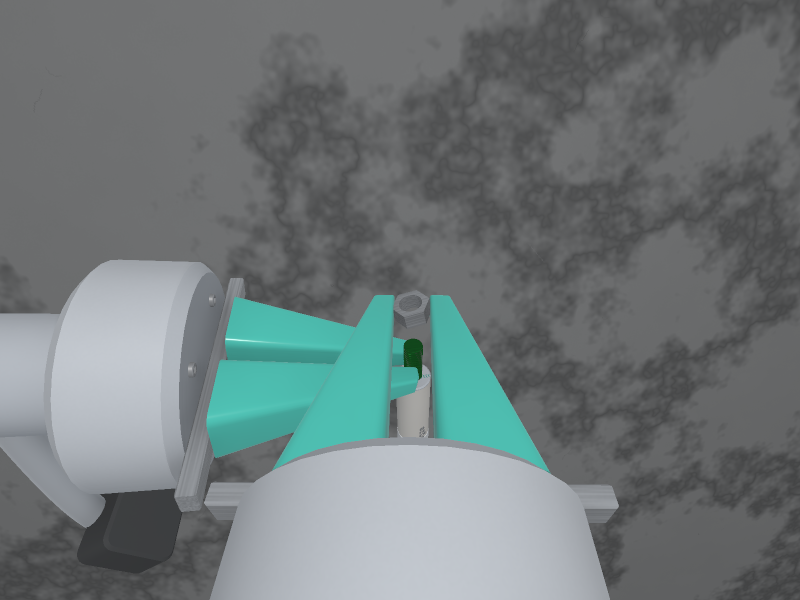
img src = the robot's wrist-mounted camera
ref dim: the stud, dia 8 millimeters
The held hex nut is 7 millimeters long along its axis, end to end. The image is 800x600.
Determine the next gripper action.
Swing the held hex nut's tail end 10° to the right, pivoting on its leading end. Shift the held hex nut 3.8 mm nearer to the camera. Then guide it straight on.
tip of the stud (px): (413, 345)
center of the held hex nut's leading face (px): (413, 315)
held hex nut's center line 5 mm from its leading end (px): (411, 306)
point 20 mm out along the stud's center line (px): (413, 308)
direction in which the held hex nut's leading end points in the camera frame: [0.18, 0.72, 0.67]
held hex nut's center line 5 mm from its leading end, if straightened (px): (413, 306)
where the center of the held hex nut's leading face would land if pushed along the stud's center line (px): (413, 338)
